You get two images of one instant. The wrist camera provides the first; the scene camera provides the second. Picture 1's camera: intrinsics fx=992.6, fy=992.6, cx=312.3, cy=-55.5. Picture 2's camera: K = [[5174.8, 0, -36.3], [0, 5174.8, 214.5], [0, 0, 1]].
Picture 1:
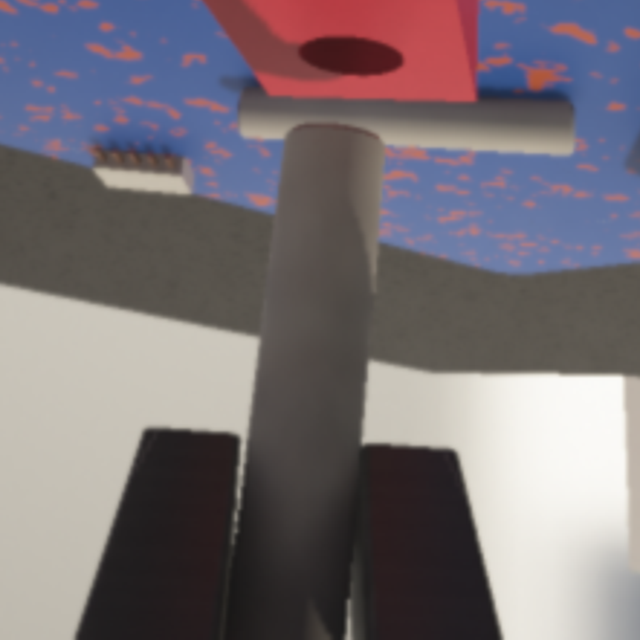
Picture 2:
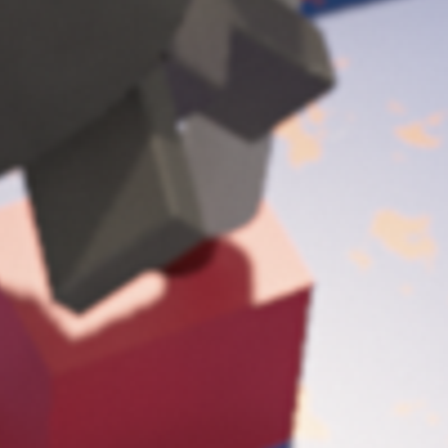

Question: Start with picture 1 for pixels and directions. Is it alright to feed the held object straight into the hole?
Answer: No. Tilt the held object's rear end 2° towards the camera, pivoting on its tip. Shift the held object 0.9 mm right and 5.2 mm towards the camera. Then push it straight in.

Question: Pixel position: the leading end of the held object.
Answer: (335, 135)

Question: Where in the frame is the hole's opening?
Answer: (351, 56)

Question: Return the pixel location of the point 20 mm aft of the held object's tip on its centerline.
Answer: (316, 321)

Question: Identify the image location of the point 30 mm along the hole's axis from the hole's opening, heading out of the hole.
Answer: (325, 340)

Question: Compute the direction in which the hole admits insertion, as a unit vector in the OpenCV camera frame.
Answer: [0.10, -0.88, 0.46]

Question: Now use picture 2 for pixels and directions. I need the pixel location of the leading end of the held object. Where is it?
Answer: (216, 202)

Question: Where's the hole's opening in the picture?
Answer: (170, 239)

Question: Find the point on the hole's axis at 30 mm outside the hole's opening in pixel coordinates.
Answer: (183, 90)

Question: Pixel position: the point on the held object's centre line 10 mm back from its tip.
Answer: (224, 152)

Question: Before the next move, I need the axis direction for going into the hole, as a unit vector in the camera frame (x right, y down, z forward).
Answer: [-0.02, 0.60, 0.80]

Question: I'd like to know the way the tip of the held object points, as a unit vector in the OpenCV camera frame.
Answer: [-0.06, 0.61, 0.79]

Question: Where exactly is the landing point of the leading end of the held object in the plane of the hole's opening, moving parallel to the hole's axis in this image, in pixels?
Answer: (212, 238)

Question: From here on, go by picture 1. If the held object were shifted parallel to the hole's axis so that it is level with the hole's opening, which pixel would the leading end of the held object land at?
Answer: (341, 72)

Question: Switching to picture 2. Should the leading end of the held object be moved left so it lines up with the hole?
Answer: Yes
